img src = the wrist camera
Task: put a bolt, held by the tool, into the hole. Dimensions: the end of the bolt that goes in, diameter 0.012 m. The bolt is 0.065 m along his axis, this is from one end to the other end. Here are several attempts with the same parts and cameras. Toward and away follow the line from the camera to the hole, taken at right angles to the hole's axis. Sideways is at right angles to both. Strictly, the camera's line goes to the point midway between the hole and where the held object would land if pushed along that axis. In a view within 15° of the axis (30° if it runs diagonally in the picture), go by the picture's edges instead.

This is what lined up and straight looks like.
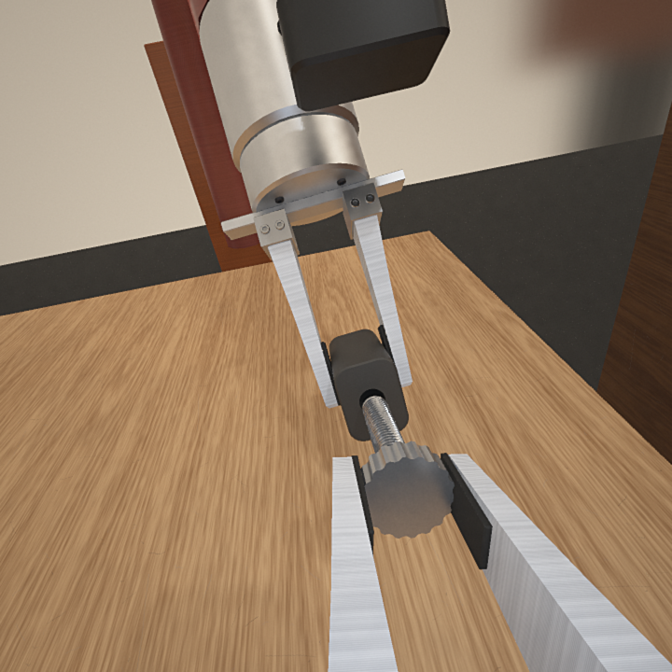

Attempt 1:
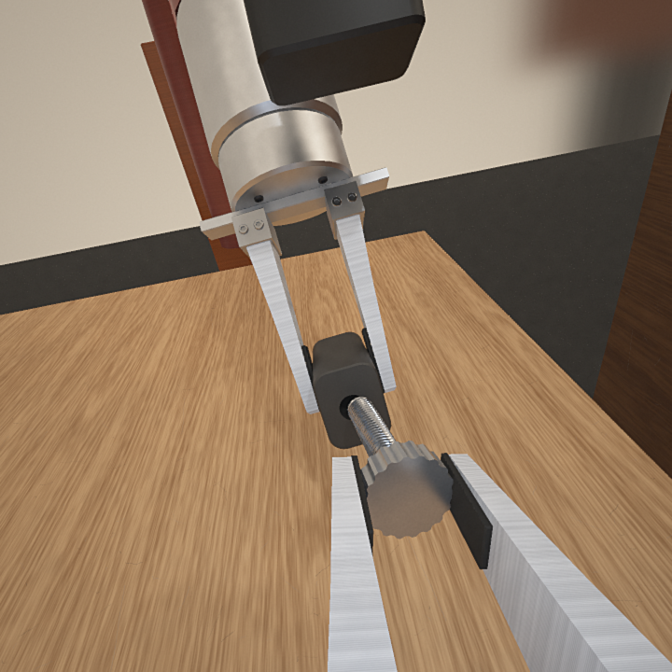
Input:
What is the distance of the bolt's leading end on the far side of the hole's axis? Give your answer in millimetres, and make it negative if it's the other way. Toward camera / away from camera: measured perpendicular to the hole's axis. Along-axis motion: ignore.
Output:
0.9
